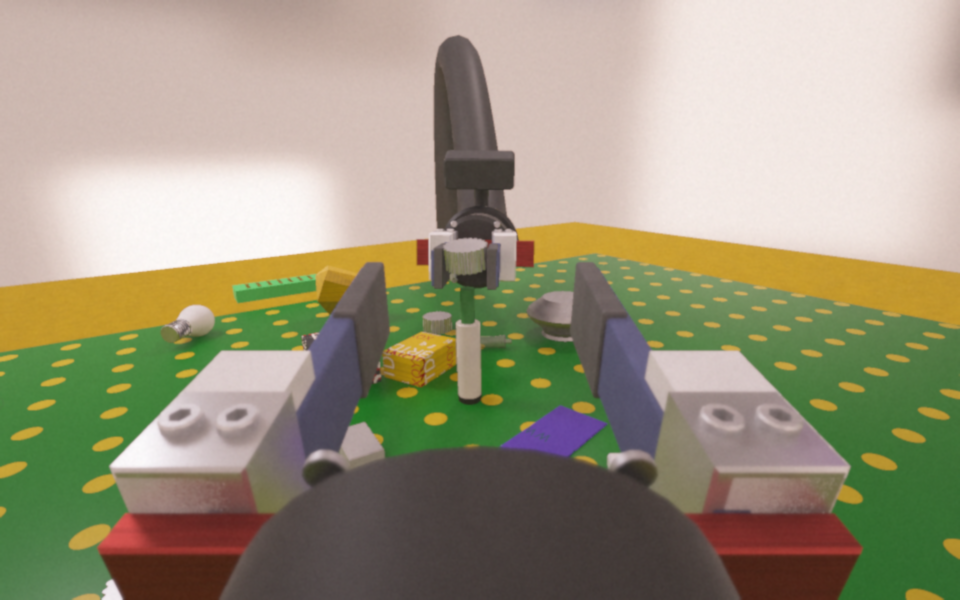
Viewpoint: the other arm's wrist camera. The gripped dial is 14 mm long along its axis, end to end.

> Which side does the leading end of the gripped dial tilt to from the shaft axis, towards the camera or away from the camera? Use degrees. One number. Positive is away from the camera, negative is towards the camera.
9
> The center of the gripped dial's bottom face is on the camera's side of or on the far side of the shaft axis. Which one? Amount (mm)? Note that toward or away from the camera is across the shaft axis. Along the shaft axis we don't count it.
Can't tell exactly from this view: somewhere between 4.0 mm to the camera's side and 7.0 mm to the far side. I'd look again from closer, or from another side.
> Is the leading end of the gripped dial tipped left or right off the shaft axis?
Right
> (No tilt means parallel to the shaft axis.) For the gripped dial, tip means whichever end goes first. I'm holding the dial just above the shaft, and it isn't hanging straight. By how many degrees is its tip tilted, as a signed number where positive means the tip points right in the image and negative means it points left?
3°
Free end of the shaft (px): [467, 288]
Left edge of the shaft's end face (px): [459, 288]
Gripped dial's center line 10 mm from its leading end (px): [465, 251]
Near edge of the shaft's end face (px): [467, 290]
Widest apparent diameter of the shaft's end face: 14 px
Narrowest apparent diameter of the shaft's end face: 4 px
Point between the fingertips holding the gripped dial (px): [464, 269]
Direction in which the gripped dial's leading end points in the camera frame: [0.07, 0.90, 0.43]
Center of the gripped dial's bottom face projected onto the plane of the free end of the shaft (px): [467, 287]
